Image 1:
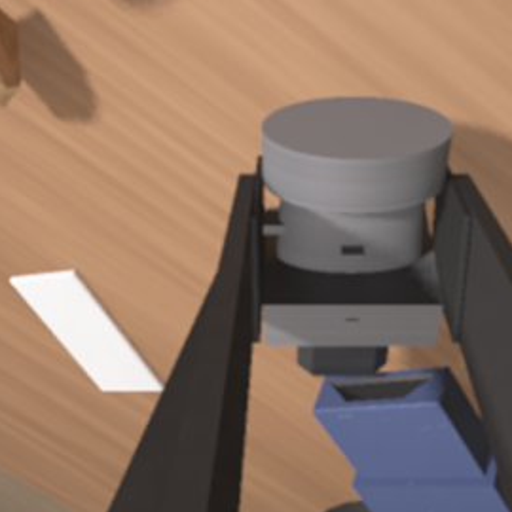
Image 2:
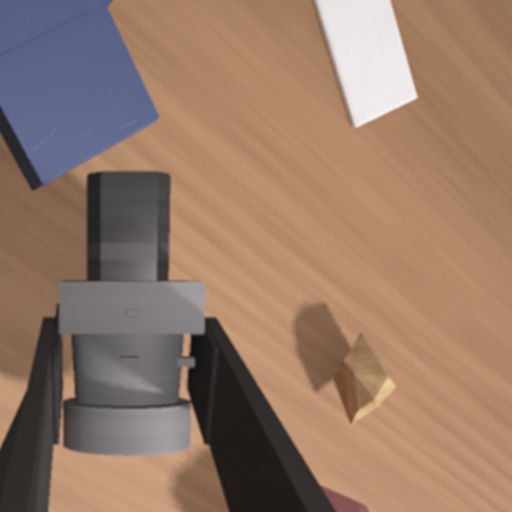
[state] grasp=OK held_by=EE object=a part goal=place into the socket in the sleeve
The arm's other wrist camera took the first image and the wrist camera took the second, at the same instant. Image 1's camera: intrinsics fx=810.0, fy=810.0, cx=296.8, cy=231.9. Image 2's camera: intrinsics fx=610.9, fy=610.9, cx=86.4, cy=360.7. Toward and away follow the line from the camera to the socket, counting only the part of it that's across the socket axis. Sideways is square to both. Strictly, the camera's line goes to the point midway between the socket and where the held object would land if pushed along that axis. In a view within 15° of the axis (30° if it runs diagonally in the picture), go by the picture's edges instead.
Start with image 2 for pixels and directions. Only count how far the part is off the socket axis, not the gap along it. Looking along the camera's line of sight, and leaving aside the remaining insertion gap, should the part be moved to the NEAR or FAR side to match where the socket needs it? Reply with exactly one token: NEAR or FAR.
NEAR
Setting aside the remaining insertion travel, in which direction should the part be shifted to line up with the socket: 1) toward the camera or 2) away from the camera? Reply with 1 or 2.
1
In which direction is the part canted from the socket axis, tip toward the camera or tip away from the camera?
Away
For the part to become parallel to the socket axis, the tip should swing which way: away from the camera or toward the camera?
Toward
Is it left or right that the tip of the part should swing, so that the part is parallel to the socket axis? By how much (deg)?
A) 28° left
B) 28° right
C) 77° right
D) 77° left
A
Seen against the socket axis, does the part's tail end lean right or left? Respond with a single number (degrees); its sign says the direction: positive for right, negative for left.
-28
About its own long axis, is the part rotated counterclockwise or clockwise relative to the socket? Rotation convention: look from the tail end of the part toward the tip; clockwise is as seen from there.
Counterclockwise
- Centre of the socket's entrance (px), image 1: [377, 388]
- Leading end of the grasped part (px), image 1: [342, 371]
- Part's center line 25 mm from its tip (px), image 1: [347, 286]
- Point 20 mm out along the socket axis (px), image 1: [332, 322]
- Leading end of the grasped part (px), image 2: [129, 172]
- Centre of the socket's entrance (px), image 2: [95, 155]
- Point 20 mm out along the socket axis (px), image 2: [139, 240]
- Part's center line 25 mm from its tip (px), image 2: [128, 289]
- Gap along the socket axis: 6 mm
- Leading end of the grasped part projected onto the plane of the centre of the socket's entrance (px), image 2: [115, 144]
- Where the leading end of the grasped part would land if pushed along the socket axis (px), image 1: [355, 390]
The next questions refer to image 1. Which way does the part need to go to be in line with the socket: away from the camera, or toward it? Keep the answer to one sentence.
It needs to go toward the camera.
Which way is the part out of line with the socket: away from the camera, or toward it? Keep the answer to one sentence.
It is out of line away from the camera.
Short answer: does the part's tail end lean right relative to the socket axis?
Yes
